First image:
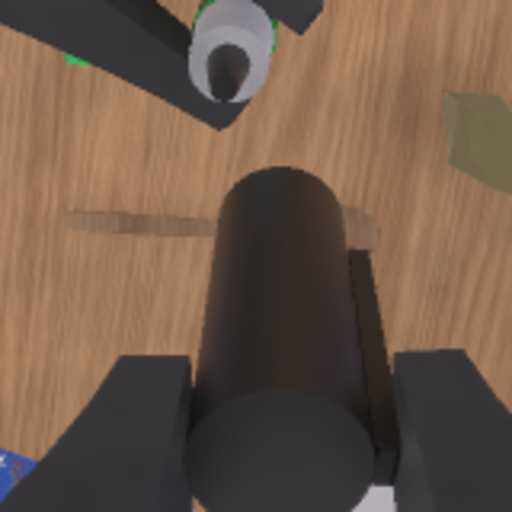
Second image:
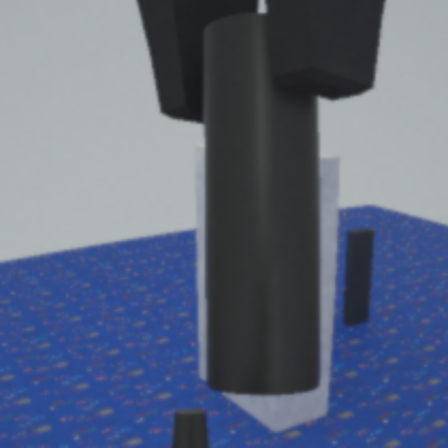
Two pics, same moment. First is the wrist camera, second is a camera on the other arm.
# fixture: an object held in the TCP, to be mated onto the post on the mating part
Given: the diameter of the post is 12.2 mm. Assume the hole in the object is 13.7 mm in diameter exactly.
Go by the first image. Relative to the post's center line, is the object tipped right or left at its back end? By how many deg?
0.0 degrees

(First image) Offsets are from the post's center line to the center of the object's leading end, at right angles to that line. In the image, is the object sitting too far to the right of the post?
Yes

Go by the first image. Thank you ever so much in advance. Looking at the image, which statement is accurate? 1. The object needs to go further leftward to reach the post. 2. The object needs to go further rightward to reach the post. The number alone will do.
1

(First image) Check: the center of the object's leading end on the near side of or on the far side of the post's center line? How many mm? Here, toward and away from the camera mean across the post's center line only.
17.9 mm to the far side

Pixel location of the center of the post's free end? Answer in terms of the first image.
[223, 88]

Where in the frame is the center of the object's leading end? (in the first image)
[280, 223]

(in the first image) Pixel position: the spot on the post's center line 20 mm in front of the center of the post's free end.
[213, 142]

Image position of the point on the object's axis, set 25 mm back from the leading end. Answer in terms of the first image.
[280, 317]

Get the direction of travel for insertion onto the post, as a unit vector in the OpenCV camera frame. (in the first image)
[0.02, -0.20, 0.98]

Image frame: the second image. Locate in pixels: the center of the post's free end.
[190, 411]

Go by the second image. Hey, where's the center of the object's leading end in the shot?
[263, 385]

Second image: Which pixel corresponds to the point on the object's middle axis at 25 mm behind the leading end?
[262, 209]

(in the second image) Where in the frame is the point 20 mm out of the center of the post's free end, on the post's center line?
[189, 239]

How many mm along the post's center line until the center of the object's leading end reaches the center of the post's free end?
0.2 mm

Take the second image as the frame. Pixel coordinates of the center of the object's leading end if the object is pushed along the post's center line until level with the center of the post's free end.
[263, 386]

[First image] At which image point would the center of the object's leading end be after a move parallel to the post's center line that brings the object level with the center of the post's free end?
[280, 222]

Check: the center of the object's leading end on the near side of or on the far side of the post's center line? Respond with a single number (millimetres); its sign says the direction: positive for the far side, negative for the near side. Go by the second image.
17.5

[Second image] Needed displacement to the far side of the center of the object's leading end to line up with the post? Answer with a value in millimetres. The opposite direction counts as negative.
-17.5
